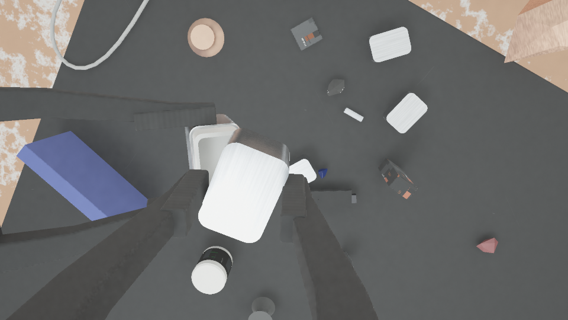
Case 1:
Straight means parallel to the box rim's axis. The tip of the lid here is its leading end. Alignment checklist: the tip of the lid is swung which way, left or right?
right
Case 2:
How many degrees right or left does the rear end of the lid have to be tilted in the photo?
19° right.
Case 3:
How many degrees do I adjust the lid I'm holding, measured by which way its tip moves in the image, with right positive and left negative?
-19°
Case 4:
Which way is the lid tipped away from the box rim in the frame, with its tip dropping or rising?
rising
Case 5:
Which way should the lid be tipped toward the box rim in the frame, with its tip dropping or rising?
dropping
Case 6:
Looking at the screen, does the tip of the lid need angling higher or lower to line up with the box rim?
Lower
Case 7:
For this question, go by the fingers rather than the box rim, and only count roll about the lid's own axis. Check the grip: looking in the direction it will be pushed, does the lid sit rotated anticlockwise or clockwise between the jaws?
It sits rotated clockwise between the jaws.
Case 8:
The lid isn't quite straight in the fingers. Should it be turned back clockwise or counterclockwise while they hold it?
It should be turned back counterclockwise, 21 degrees.
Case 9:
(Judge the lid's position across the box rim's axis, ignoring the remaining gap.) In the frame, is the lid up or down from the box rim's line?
It's up from the line in the frame.
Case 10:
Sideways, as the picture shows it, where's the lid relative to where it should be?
Too far right
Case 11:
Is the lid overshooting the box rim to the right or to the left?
right
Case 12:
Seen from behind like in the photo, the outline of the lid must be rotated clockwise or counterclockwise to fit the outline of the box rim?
counterclockwise
